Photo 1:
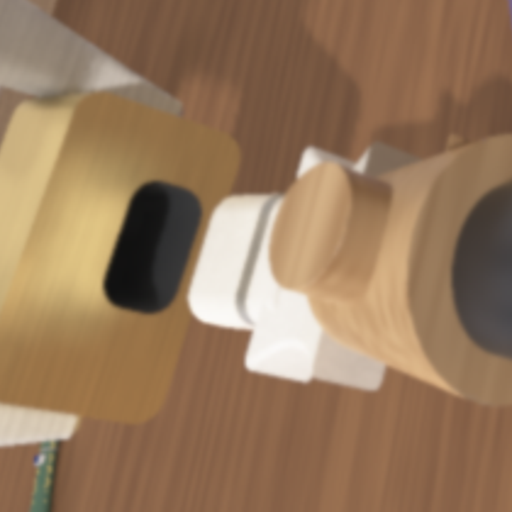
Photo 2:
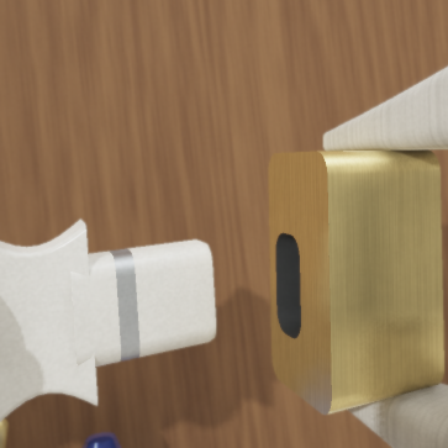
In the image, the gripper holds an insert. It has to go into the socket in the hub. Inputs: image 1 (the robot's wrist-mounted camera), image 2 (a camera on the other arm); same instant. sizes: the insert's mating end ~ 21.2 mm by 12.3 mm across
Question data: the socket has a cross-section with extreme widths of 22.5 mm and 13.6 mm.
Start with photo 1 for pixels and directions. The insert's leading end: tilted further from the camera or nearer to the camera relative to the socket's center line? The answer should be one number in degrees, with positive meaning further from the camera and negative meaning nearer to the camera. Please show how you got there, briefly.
Leading end at (232, 261)
50 mm back along its center line: (416, 265)
If it were straight, that would be at (408, 280)
The difference has a component of 5.6 px further from the camera
At about 5.79 px/mm, that's 5.6 / 5.79 = 1.0 mm
Its back end leans asin(1.0 / 50) = 1° that way, so its leading end points nearer to the camera
=> -1
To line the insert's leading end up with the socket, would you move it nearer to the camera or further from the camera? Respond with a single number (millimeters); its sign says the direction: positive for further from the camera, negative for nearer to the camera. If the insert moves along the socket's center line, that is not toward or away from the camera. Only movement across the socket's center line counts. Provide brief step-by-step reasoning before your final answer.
Photo 1: leading end at (232, 261), socket at (153, 247)
Photo 2: leading end at (206, 289), socket at (287, 284)
Let g be the gap along the axis, d the offset away from photo 1's camera, and s the offset downward in photo 1
s ≈ 1.0 mm
In photo 1 it looks 12.5 mm out along the axis: 0.42 g + 0.91 d = 12.5
In photo 2 it looks 17.2 mm out along the axis: 0.93 g + 0.37 d - 0.03 s = 17.2
Solving: g = 16.0 mm, d = 6.4 mm
=> -6.4
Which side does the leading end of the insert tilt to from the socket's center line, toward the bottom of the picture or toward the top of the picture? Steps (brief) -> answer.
Leading end at (232, 261)
50 mm back along its center line: (416, 265)
If it were straight, that would be at (408, 280)
The difference has a component of 15.7 px toward the top of the picture
At about 7.2 px/mm, that's 15.7 / 7.2 = 2.2 mm
Its back end leans asin(2.2 / 50) = 3° that way, so its leading end points toward the bottom of the picture
=> Down
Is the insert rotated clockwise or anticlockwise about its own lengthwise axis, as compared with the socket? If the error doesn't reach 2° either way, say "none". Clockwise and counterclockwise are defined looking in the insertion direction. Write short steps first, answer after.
Across its leading end, its midline runs from (214, 320) to (249, 203)
Matched to the socket, that would run from (215, 320) to (248, 203)
So it's rolled about 1° clockwise
=> none
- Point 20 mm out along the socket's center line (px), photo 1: (209, 252)
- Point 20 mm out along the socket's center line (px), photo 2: (196, 297)
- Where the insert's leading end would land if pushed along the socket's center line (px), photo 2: (276, 279)
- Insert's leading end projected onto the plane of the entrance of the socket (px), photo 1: (187, 256)
